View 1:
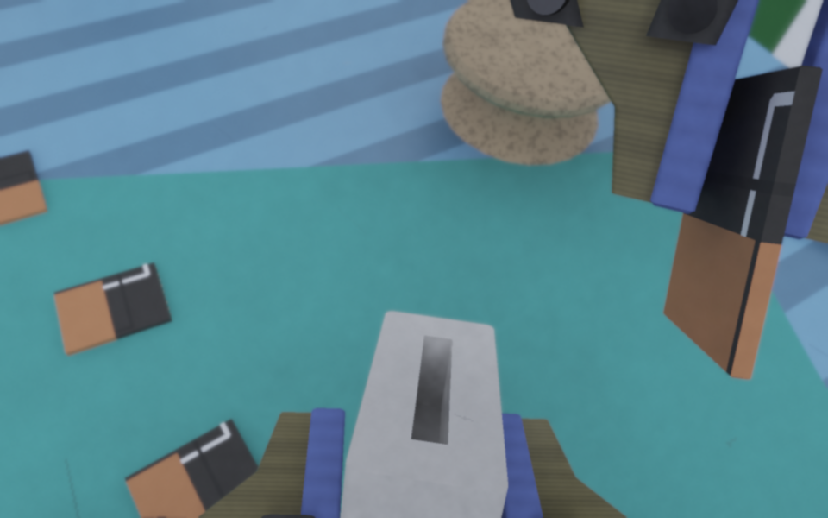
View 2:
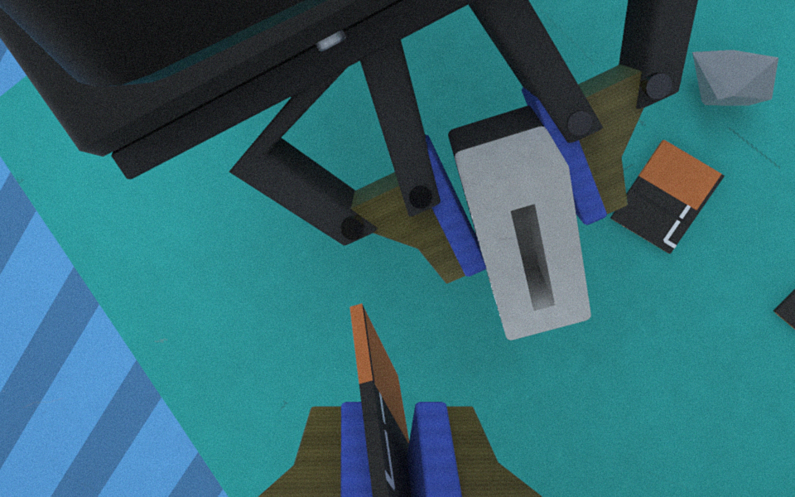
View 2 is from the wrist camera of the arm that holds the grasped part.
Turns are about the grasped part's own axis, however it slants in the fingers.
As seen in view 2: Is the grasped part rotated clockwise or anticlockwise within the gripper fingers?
Anticlockwise

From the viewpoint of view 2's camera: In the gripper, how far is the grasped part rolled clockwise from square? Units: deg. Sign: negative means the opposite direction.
-20

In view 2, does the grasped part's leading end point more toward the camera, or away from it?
Away

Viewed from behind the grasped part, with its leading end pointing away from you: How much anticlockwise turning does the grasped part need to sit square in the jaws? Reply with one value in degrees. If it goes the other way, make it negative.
-20

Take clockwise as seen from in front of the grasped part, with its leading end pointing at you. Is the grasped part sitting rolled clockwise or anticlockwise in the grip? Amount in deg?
Clockwise, 20 deg
